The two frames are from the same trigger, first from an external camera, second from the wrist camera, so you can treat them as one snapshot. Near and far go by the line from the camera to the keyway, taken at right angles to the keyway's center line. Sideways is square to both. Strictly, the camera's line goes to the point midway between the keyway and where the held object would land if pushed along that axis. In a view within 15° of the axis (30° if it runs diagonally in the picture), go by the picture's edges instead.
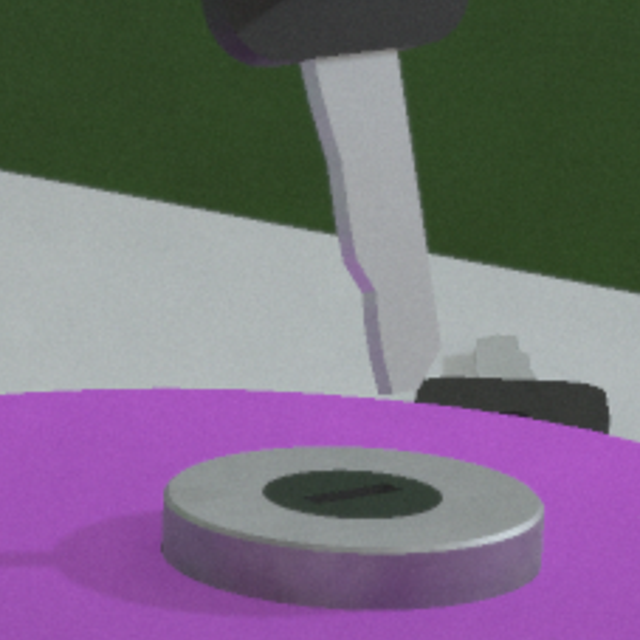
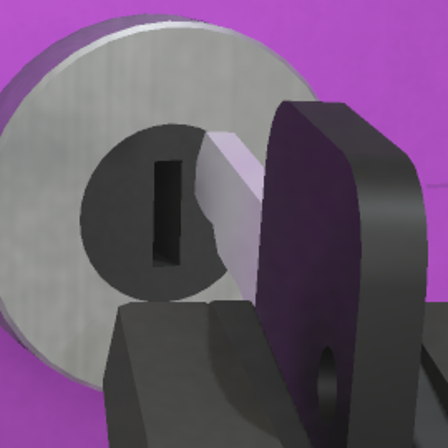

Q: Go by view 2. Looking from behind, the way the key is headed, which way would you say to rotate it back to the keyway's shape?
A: Counterclockwise.
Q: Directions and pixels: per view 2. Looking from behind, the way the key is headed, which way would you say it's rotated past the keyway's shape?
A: Clockwise.
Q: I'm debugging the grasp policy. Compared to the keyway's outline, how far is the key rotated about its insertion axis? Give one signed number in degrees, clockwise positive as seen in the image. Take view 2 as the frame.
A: 2°
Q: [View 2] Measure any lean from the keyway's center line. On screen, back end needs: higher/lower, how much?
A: Higher, 9°
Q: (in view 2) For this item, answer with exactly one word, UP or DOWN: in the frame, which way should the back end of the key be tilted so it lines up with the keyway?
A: UP
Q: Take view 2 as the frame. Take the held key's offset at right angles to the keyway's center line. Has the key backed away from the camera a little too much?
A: No
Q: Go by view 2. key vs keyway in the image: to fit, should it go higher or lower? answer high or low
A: low
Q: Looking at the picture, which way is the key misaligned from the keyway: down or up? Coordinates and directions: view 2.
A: Up
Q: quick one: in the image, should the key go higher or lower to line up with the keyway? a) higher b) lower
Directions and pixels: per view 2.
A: b
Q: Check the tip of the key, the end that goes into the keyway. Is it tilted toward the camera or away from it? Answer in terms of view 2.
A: Away from it
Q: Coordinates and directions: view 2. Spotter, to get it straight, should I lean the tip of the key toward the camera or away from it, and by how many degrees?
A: Toward the camera, 15°
